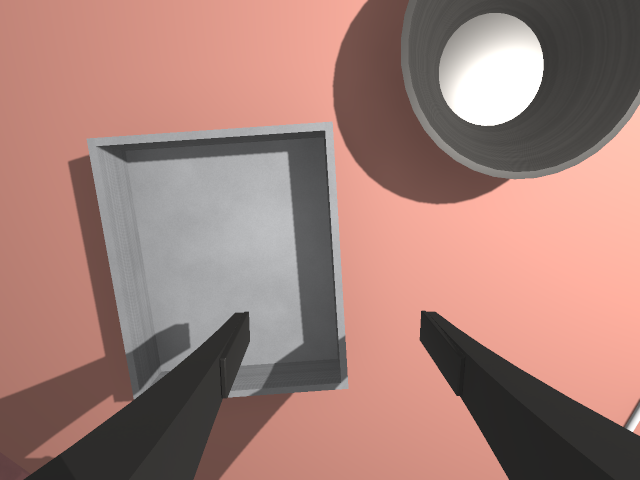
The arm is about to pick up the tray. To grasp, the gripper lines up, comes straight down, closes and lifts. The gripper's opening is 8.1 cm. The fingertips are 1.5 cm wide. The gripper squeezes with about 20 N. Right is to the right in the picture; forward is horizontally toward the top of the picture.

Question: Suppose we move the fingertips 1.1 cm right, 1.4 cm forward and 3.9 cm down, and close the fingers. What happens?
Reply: It's held firmly, and lifts cleanly.

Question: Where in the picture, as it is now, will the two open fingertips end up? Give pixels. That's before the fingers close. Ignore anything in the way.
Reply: (281, 275) and (419, 274)

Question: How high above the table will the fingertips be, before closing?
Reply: 1.7 cm

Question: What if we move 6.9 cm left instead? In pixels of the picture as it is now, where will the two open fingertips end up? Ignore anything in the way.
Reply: (102, 327) and (275, 326)

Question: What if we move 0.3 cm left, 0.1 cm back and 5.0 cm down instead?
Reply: (260, 293) and (391, 293)

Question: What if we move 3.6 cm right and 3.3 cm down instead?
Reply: (324, 301) and (464, 300)
